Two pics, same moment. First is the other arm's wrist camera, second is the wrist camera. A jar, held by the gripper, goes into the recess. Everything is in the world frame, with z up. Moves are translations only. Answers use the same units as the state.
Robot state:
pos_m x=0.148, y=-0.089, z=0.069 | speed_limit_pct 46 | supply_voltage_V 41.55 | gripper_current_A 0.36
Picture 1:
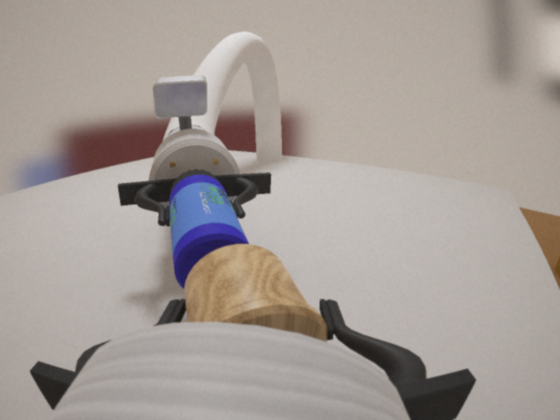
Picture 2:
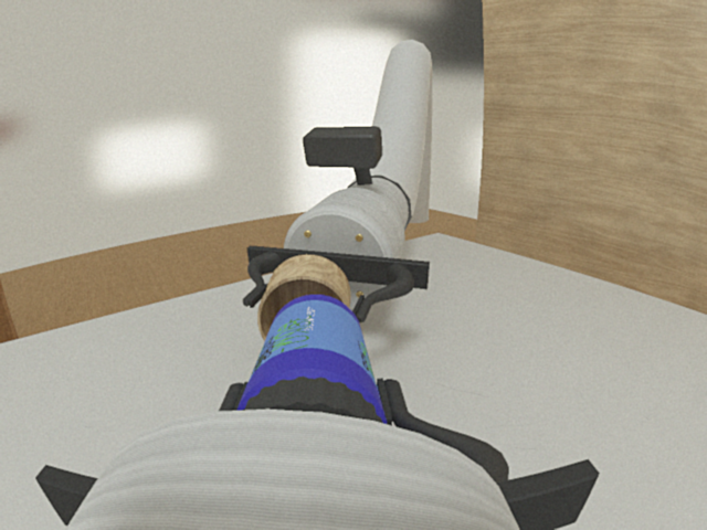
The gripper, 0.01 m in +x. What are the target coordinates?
x=0.158, y=-0.089, z=0.069
